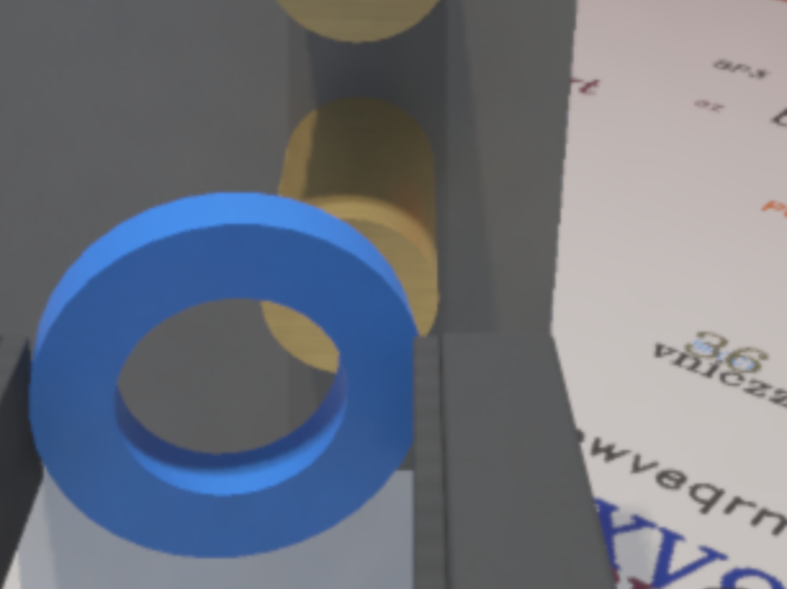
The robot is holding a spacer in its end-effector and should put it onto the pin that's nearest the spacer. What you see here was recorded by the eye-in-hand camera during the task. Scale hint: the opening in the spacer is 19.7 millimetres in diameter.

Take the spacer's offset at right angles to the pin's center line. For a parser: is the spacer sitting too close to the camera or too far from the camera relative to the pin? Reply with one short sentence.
It is too close to the camera.
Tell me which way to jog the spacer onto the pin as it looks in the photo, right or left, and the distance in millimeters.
Right, 11 millimeters
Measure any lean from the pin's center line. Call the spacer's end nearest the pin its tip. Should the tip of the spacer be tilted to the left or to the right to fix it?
The tip should be tilted to the right.
